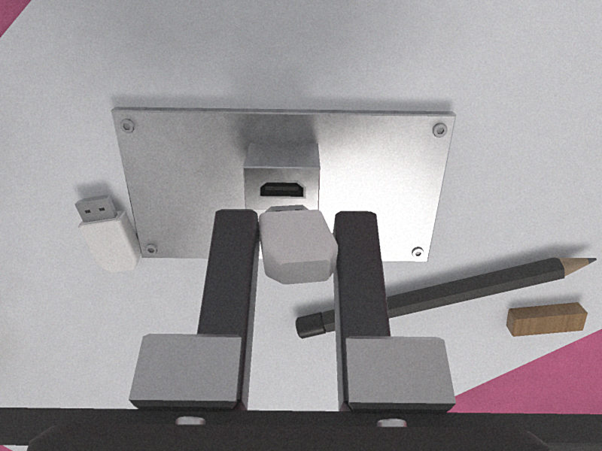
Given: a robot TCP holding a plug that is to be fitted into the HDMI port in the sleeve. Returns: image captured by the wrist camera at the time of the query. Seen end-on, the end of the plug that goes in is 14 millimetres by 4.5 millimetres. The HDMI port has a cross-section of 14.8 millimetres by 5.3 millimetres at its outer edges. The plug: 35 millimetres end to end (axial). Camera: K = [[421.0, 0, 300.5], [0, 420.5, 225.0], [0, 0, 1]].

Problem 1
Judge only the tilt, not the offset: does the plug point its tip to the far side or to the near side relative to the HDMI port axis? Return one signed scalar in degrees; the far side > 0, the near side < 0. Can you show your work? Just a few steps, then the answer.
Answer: Tip at (286, 211)
30 mm back along its center line: (302, 262)
If it were straight, that would be at (282, 268)
The difference has a component of 6.4 px to the near side
At about 3.29 px/mm, that's 6.4 / 3.29 = 1.9 mm
Its tail end leans asin(1.9 / 30) = 4° that way, so its tip points to the far side
Final answer: +4
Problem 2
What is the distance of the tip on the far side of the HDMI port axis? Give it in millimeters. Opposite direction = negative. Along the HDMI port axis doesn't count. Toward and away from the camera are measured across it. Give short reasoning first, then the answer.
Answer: Tip at (286, 211), HDMI port at (281, 189)
Gap along the axis ≈ 13.3 mm
Pushed straight in, it lands at (288, 193)
Its miss has a component of 3.2 px to the far side
Scale that way ≈ 2.68 px/mm
Offset = 3.2 / 2.68 = 1.2 mm
Final answer: +1.2
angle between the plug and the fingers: 30°
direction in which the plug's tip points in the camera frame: [-0.16, -0.45, 0.88]
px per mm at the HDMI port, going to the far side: 2.7
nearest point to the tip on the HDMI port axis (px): (279, 207)
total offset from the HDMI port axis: 2.5 mm
